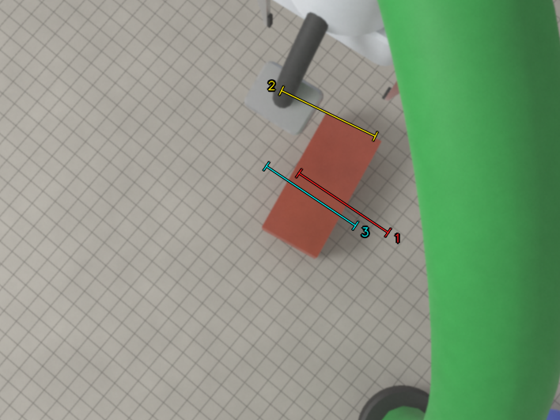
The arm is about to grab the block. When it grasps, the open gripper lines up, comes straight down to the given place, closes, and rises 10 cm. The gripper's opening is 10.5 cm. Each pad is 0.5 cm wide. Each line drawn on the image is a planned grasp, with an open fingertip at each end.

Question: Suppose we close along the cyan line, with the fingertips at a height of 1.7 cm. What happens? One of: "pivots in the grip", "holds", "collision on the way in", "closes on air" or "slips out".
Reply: holds
